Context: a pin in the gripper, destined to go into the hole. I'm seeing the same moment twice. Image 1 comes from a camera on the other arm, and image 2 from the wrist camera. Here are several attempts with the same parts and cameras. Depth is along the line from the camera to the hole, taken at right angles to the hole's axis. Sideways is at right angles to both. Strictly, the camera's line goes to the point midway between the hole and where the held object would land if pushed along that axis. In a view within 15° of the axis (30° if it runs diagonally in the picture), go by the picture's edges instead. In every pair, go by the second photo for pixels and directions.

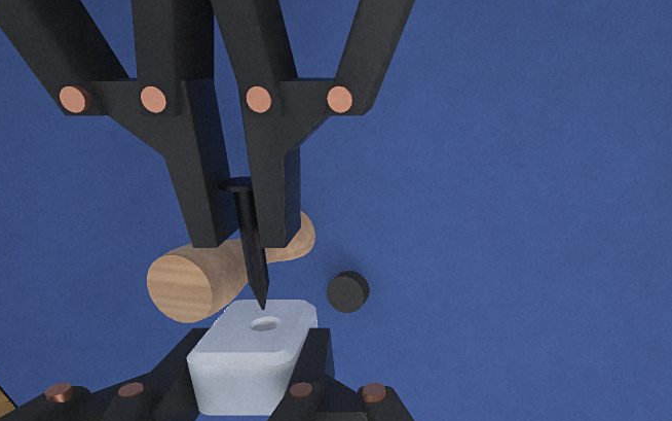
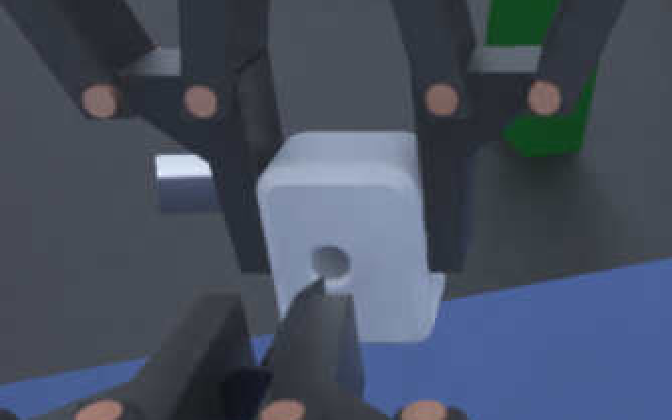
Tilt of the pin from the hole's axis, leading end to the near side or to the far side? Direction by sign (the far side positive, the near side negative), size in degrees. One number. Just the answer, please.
0
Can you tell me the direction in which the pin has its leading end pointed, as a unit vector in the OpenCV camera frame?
[0.01, -0.49, 0.87]

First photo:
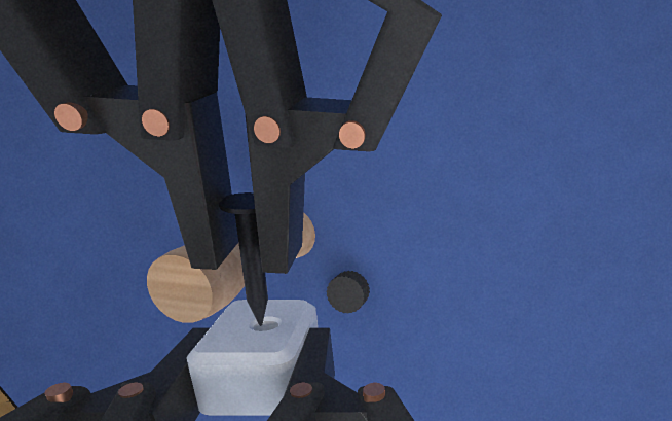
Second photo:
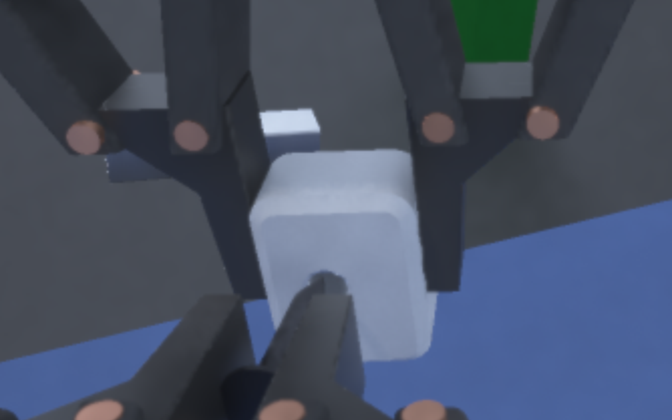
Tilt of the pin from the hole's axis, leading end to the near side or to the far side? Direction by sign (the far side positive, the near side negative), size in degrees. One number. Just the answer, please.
+3
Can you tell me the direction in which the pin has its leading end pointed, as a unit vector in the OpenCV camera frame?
[0.01, -0.49, 0.87]

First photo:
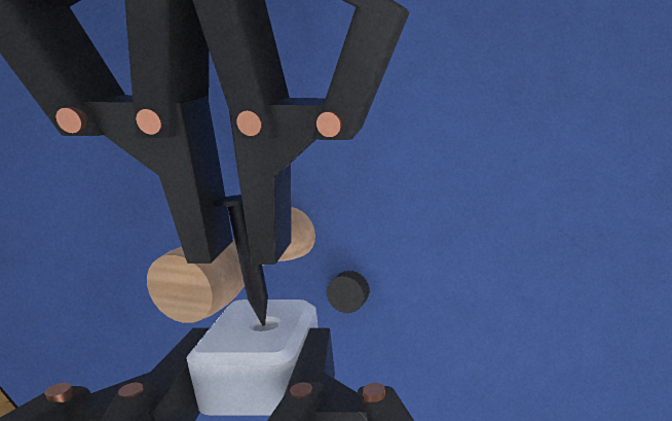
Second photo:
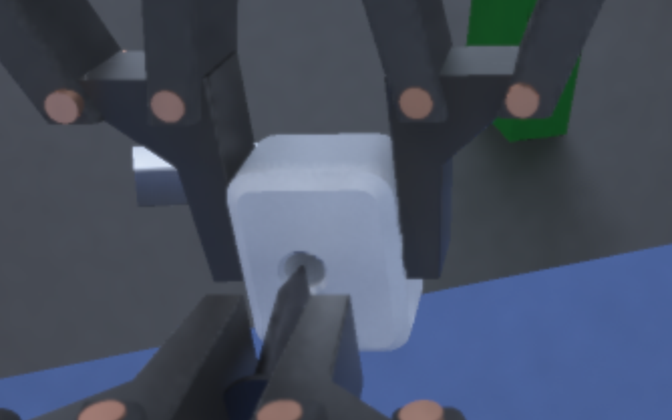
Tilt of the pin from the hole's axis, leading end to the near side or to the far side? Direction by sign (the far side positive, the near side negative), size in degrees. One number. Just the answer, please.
-2
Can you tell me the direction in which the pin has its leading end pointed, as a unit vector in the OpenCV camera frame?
[-0.08, -0.58, 0.81]
